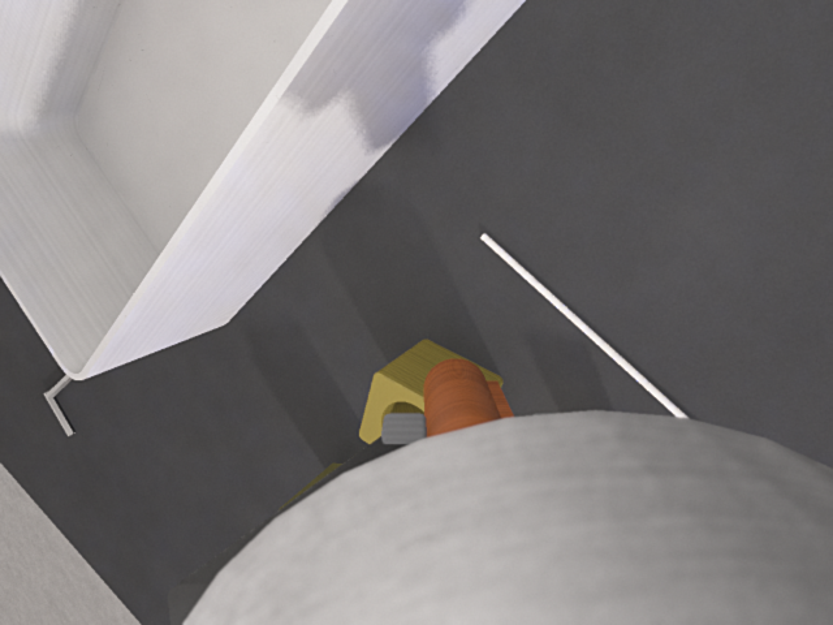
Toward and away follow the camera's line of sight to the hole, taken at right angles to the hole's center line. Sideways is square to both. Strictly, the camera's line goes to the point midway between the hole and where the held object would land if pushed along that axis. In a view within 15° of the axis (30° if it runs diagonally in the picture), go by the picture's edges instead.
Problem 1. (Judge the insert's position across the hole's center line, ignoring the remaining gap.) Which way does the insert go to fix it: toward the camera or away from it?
Away from the camera, 27.4 mm.
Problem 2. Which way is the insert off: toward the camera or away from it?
Toward the camera, 27.4 mm.
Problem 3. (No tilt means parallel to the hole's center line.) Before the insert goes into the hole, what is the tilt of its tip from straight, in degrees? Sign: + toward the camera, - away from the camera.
-25°
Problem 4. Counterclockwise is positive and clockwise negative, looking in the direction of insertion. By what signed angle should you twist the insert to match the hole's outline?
-18°
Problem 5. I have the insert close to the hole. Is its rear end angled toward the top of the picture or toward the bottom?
Bottom
